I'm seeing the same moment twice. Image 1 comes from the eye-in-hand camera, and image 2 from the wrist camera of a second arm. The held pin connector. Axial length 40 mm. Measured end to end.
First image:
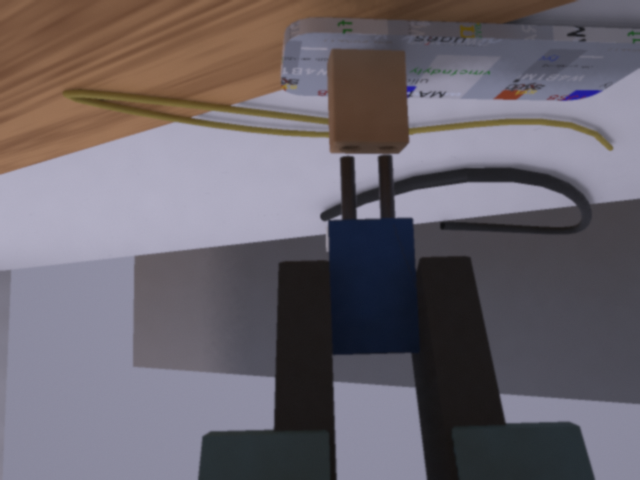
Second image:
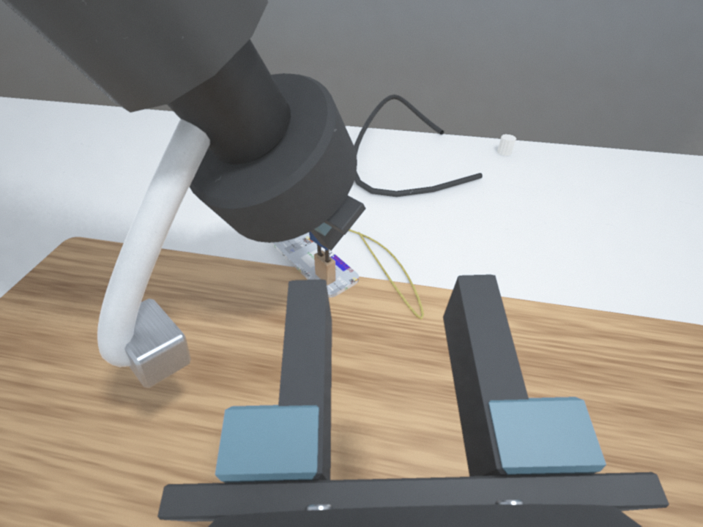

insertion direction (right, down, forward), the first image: [-0.03, -0.99, 0.12]
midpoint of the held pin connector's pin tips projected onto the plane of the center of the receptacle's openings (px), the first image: (365, 147)
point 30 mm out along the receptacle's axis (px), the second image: (322, 224)
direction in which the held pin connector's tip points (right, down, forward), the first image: [-0.03, -0.99, 0.12]
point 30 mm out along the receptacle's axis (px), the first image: (373, 289)
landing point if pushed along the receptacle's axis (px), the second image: (323, 259)
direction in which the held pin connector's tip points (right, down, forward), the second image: [-0.01, 0.73, 0.69]
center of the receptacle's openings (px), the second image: (324, 257)
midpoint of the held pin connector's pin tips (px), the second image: (323, 256)
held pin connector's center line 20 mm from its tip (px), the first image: (369, 251)
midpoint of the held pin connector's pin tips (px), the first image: (366, 157)
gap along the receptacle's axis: 2 mm
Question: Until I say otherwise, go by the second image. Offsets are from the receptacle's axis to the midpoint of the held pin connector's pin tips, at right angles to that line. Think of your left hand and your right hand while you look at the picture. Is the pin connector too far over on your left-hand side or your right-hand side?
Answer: It's too far over on the left-hand side.
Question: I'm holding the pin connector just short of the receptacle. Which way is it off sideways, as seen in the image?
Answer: Left.
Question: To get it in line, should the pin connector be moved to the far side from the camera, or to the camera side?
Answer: To the far side from the camera, 2 mm.
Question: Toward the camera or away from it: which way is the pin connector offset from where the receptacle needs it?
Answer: Toward
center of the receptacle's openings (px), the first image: (368, 149)
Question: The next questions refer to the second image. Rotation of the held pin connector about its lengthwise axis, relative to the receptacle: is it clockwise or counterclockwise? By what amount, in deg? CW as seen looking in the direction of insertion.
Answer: 7 deg counterclockwise
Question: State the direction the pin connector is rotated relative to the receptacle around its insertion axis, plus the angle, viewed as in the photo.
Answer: counterclockwise, 7°
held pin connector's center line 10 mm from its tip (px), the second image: (322, 246)
